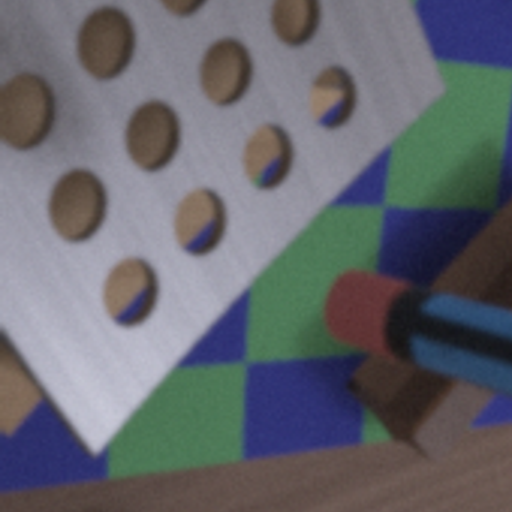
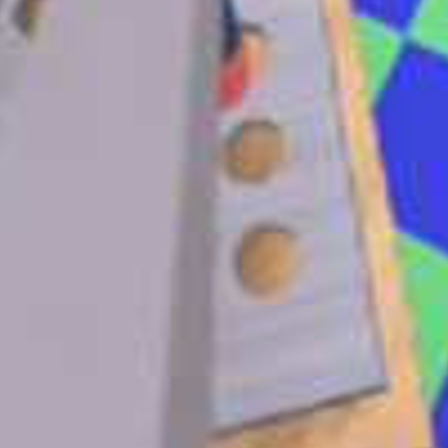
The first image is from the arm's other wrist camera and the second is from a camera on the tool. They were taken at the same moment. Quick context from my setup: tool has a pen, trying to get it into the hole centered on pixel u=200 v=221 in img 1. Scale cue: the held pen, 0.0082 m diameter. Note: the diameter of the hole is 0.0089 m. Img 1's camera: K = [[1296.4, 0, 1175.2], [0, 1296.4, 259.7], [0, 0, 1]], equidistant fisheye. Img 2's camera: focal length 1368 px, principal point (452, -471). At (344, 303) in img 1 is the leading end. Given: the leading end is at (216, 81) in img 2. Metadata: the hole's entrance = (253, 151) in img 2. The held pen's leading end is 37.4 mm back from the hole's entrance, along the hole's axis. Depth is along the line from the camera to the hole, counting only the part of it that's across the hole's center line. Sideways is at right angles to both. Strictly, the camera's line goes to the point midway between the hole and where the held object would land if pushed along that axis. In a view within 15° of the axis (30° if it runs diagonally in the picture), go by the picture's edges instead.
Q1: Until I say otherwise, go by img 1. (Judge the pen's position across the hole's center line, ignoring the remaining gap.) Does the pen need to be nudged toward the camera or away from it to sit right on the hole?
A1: Away from it
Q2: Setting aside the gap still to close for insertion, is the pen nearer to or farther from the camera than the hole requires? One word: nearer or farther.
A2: nearer
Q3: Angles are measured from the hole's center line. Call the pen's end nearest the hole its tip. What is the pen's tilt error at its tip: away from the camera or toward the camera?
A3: The tip is off by 3.6° toward the camera.
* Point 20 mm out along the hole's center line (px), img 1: (282, 242)
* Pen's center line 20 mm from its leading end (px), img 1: (468, 342)
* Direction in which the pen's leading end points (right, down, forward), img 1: [-0.96, -0.18, 0.20]
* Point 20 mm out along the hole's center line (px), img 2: (226, 97)
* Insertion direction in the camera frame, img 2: [0.06, 0.68, 0.73]
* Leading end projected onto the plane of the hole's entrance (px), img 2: (269, 187)
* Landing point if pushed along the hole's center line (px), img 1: (180, 256)
